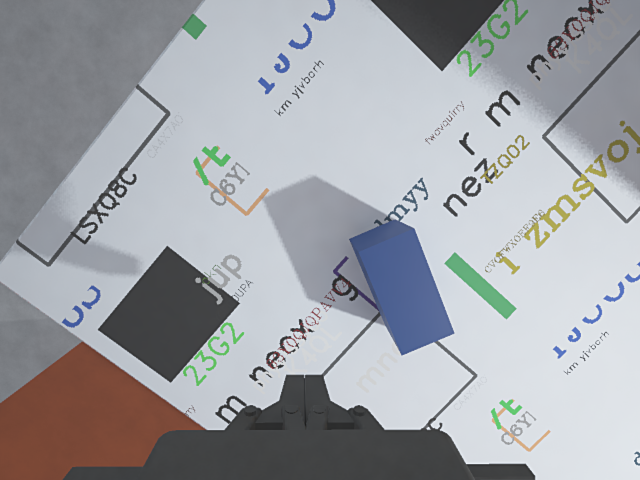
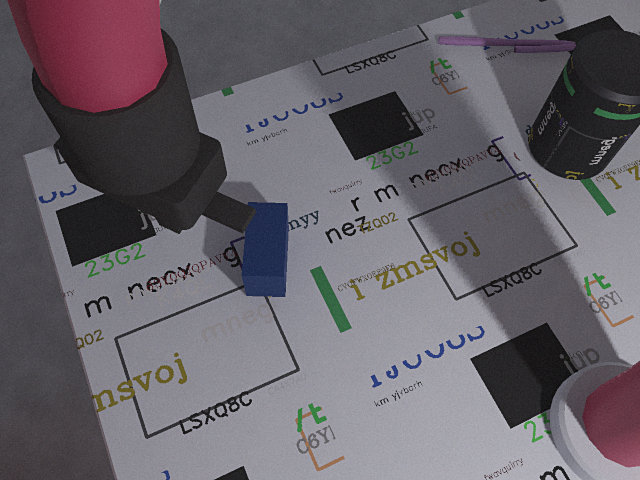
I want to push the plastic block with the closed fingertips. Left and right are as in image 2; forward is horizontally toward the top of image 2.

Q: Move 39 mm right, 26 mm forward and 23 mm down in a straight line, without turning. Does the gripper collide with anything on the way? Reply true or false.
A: false
